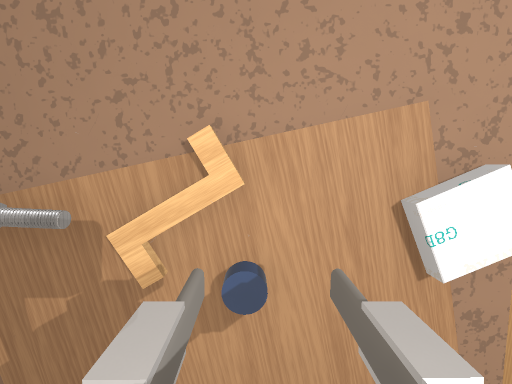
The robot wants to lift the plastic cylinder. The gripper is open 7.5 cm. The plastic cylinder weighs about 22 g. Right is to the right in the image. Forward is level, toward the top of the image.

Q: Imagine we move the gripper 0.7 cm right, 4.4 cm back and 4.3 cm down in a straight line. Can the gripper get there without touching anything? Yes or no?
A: Yes
